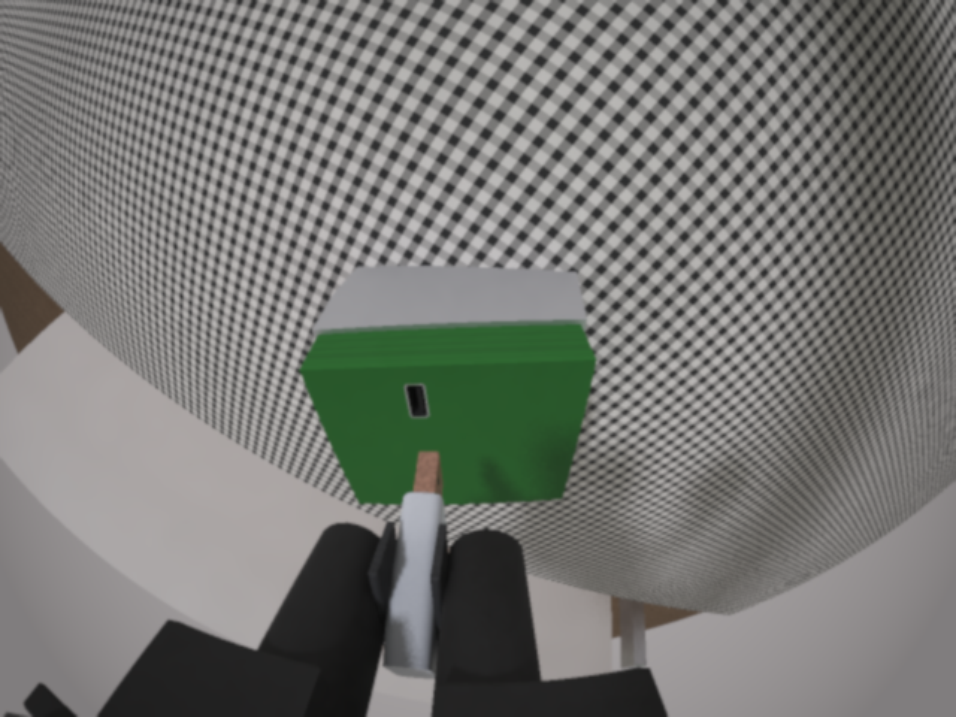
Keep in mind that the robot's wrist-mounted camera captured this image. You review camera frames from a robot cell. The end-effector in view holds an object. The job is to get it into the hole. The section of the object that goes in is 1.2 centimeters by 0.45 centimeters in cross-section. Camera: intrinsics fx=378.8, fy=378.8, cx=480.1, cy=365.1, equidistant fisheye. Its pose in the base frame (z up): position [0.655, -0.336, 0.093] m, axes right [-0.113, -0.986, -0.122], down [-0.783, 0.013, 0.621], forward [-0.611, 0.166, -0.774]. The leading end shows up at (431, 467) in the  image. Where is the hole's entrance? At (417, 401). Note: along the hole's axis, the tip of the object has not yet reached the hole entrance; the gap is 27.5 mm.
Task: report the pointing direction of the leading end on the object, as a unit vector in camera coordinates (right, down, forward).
[0.00, -0.60, 0.80]
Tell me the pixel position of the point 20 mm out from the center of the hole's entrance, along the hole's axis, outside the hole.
(410, 455)
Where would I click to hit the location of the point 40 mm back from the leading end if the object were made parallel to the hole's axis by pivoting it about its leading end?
(422, 643)
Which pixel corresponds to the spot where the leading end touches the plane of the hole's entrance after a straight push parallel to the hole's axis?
(437, 388)
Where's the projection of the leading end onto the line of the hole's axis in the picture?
(407, 479)
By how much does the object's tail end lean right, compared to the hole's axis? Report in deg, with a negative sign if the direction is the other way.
-2
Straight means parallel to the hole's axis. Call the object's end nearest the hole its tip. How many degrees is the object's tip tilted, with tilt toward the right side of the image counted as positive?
2°
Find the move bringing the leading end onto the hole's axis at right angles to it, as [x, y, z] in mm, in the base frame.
[-4.3, 6.8, 1.0]
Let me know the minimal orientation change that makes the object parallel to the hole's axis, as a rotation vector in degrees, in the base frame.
[2, -2, 0]
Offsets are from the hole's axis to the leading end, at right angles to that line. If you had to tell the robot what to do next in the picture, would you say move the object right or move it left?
I'd say move it left.
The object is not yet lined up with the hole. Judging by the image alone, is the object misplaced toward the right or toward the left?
Toward the right
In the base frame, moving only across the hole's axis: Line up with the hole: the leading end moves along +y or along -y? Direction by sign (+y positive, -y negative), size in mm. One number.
6.8
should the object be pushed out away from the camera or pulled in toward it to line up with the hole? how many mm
pushed out away from the camera, 6.0 mm
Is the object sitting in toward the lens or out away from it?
in
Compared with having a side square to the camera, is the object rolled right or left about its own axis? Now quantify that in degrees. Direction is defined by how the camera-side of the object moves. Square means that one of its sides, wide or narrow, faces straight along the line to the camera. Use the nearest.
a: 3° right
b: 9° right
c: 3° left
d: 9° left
d
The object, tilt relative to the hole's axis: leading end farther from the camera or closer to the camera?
Farther
